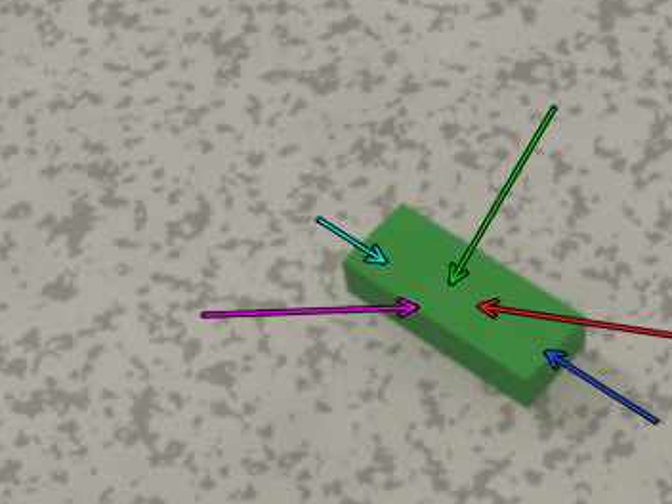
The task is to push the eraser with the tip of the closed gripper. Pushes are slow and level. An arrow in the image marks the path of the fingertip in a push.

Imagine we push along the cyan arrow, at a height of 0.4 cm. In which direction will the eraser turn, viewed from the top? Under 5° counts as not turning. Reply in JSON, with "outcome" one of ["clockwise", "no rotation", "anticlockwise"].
{"outcome": "no rotation"}
